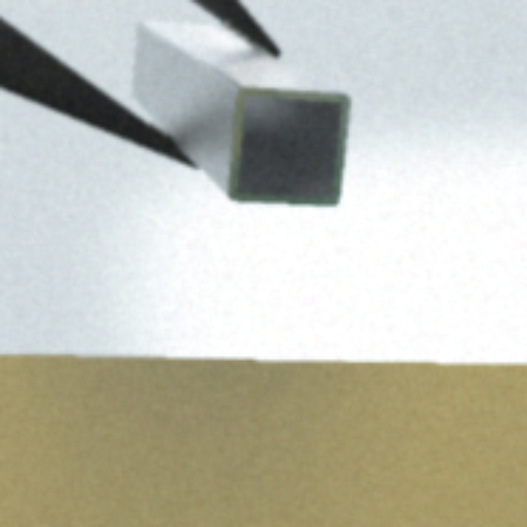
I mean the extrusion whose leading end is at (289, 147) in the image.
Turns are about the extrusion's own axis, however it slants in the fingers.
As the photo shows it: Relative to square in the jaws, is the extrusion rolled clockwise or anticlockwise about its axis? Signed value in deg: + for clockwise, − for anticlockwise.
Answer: -32
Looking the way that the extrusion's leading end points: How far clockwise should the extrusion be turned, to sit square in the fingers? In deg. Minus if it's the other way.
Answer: -32
